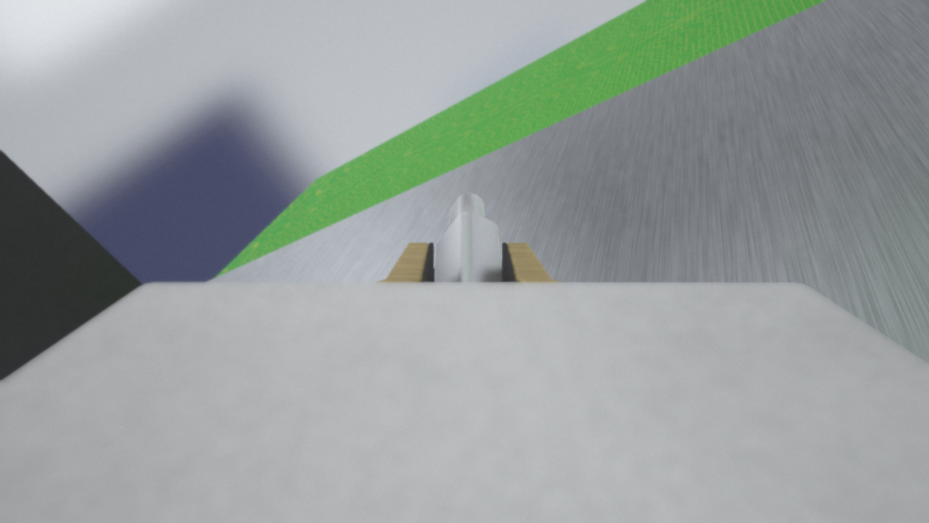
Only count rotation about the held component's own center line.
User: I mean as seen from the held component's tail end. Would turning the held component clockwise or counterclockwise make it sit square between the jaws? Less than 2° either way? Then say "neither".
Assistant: Counterclockwise

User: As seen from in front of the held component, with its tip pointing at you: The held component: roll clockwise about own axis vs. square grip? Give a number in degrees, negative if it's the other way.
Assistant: -31
